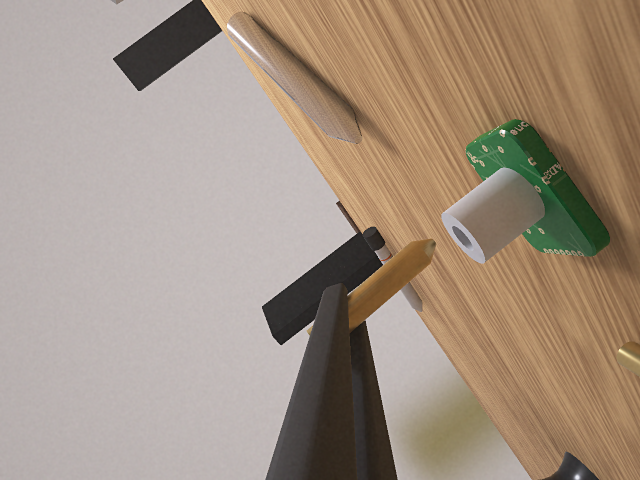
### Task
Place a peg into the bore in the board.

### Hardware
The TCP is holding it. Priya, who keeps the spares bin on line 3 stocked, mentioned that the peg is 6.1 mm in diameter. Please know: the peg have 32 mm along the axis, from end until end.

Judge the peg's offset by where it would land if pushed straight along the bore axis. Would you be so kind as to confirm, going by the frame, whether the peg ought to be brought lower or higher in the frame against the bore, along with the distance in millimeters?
Lower, 3.1 mm

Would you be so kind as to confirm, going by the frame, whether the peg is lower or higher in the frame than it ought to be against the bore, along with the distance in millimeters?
Higher, 3.1 mm

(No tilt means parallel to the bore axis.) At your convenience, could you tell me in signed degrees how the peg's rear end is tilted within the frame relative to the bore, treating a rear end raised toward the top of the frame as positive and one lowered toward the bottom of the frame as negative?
-3°
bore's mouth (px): x=462, y=238
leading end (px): x=433, y=241
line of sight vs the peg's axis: 75 degrees
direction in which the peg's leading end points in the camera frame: [0.77, -0.64, 0.09]
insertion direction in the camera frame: [0.79, -0.61, 0.04]

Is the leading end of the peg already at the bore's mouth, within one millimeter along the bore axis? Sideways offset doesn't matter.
no
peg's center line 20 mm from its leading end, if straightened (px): x=358, y=299
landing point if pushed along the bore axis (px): x=451, y=227
